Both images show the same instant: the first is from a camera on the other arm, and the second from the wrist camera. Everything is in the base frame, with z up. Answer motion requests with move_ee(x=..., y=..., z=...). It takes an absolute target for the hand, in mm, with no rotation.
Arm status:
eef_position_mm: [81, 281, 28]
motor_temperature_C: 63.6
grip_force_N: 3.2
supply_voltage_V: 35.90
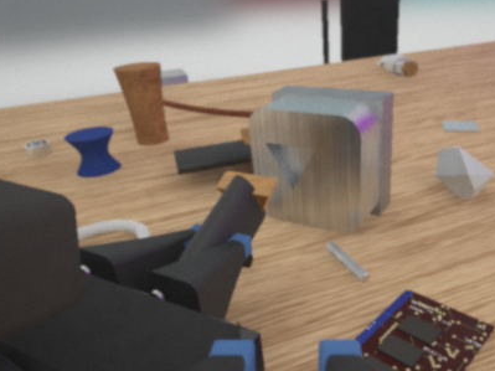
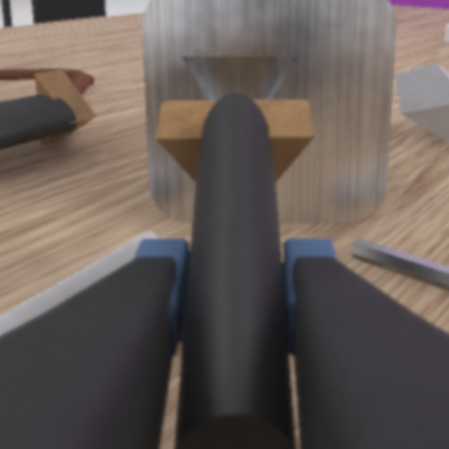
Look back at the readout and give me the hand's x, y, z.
[81, 281, 28]
